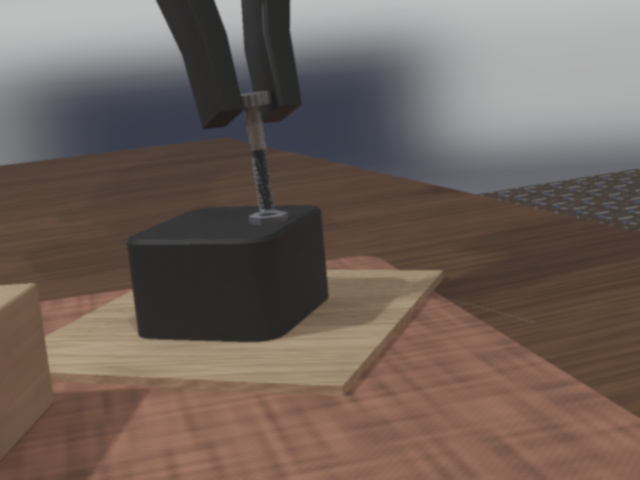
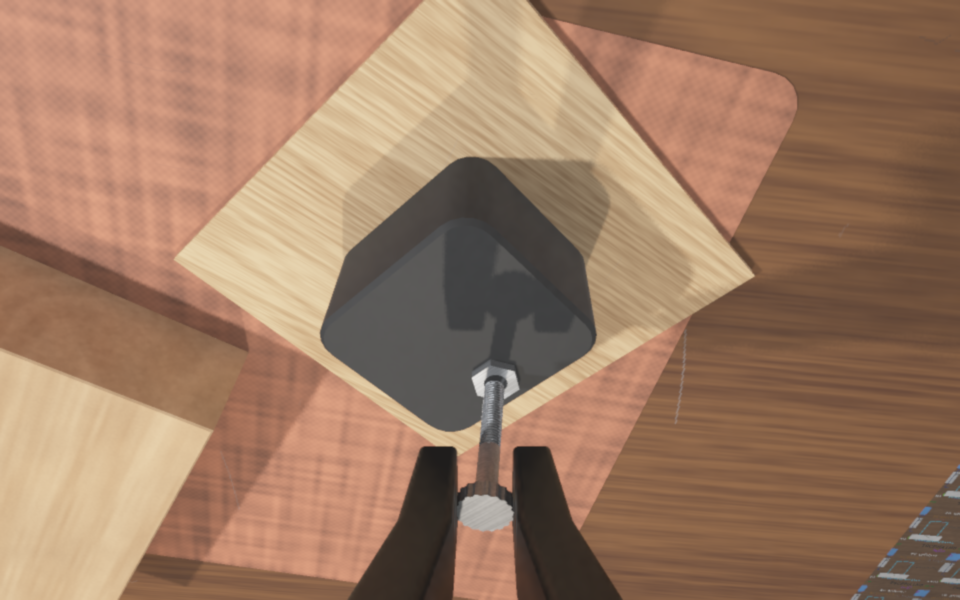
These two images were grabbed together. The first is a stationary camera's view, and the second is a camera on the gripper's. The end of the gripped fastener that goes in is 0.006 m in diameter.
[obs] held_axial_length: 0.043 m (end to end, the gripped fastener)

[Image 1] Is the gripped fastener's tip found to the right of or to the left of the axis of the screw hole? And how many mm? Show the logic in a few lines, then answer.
Tip at (267, 210), screw hole at (268, 214)
Gap along the axis ≈ 1.6 mm
Pushed straight in, it lands at (267, 214)
Its miss has a component of 0.7 px left
Scale that way ≈ 2.68 px/mm
Offset = 0.7 / 2.68 = 0.3 mm
Answer: Left, 0.3 mm

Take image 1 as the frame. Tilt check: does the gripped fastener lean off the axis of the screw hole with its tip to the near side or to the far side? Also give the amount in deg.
Far side, 1°

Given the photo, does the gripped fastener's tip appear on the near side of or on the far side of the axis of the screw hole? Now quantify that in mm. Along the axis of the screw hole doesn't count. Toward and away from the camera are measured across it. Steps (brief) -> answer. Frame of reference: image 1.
Image 1: tip at (267, 210), screw hole at (268, 214)
Image 2: tip at (494, 387), screw hole at (495, 383)
Let g be the gap along the axis, d the offset away from image 1's camera, and s the offset to the right in image 1
s ≈ -0.3 mm
In image 1 it looks 1.5 mm out along the axis: 0.98 g + 0.18 d = 1.5
In image 2 it looks 1.2 mm out along the axis: 0.69 g - 0.66 d + 0.29 s = 1.2
Solving: g = 1.6 mm, d = -0.3 mm
Answer: Near side, 0.3 mm

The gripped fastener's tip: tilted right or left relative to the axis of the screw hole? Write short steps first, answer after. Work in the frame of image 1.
Tip at (267, 210)
30 mm back along its center line: (255, 130)
If it were straight, that would be at (259, 130)
The difference has a component of 3.6 px left
At about 2.73 px/mm, that's 3.6 / 2.73 = 1.3 mm
Its rear end leans asin(1.3 / 30) = 2° that way, so its tip points right
Answer: Right
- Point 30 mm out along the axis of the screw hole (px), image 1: (260, 134)
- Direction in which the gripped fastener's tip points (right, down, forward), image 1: [0.13, 0.97, 0.21]
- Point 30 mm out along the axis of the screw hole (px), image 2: (494, 464)
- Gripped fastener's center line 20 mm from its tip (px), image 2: (490, 439)
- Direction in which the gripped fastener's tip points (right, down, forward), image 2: [0.07, -0.60, 0.80]
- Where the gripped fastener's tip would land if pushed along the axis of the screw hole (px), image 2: (494, 383)

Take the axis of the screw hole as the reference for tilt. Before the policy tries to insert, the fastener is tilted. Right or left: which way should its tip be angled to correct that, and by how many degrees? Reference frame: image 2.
Left, 3 degrees

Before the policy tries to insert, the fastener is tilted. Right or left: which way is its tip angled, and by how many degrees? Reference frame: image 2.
Right, 3 degrees
